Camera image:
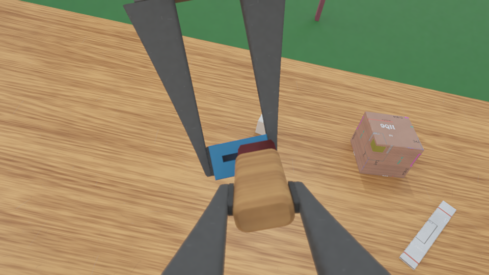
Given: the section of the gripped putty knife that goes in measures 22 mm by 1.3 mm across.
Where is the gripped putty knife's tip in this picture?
[255, 142]
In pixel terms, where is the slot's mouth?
[241, 155]
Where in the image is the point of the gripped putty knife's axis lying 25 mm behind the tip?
[257, 157]
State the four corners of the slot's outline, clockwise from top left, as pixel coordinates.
[221, 155], [259, 147], [261, 154], [223, 162]
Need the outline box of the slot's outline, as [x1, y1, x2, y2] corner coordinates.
[221, 147, 261, 162]
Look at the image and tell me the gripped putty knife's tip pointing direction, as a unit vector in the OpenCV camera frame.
[-0.02, -0.31, 0.95]
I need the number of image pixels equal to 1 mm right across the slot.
1.6
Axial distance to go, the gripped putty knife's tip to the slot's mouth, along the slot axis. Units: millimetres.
Can't tell exactly from nearly end-on: roughly 0 to 14 mm. A look from the side would settle it.
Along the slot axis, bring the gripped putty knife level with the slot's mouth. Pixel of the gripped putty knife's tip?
[254, 143]
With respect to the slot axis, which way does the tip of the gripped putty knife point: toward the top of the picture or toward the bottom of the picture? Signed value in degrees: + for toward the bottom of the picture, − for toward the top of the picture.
-21
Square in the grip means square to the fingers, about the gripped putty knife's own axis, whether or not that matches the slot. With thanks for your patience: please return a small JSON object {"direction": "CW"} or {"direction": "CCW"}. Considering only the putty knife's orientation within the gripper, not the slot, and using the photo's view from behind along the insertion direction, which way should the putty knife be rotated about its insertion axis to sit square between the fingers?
{"direction": "CW"}
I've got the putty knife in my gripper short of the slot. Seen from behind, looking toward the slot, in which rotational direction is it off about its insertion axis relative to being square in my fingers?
Counter-clockwise
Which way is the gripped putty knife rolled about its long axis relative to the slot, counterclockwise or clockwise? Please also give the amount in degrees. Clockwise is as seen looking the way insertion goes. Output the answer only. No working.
0°
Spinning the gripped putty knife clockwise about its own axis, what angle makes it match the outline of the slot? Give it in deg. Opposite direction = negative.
0
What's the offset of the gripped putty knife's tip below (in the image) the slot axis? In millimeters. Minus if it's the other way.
-7.7
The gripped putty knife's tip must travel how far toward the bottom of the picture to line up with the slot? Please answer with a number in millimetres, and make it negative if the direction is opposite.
7.7
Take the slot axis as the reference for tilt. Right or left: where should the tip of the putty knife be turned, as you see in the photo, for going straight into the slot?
left
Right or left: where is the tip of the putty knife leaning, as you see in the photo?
right
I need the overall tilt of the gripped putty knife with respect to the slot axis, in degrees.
21
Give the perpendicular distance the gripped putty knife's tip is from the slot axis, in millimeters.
11.2
